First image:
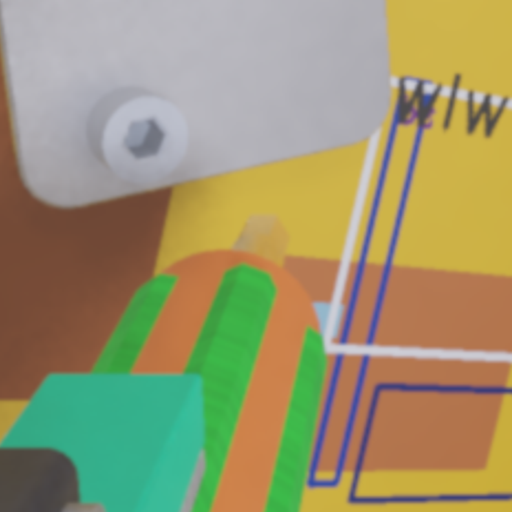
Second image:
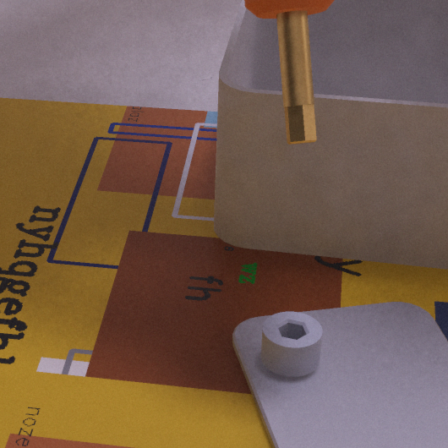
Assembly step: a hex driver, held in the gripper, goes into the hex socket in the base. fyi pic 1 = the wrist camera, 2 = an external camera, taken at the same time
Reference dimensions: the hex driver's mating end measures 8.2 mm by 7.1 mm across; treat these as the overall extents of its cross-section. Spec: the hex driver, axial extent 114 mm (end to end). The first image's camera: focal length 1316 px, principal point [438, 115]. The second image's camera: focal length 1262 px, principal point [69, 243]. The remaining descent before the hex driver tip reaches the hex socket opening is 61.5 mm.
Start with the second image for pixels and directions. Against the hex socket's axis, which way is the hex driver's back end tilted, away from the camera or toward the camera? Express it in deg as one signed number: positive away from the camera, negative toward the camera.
31
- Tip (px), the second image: [301, 143]
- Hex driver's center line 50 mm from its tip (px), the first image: [212, 380]
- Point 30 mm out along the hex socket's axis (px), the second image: [299, 245]
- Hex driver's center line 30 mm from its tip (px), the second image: [293, 31]
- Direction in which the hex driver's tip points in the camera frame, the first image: [0.00, -0.26, 0.97]
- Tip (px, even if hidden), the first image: [264, 235]

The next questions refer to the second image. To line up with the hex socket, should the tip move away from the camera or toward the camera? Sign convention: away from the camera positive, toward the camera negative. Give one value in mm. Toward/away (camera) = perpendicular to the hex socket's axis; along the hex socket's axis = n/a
-2.2
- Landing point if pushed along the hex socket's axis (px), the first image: [134, 146]
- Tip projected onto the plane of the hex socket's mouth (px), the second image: [287, 324]
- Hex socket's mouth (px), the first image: [146, 140]
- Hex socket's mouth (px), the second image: [292, 329]

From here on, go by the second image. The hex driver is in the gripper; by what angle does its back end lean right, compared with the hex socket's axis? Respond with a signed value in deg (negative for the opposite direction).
-9

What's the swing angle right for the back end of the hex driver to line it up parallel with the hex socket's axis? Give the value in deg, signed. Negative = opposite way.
9

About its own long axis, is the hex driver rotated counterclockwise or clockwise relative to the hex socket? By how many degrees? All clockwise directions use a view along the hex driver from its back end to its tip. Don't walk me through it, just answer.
Clockwise, 3°
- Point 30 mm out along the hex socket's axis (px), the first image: [203, 178]
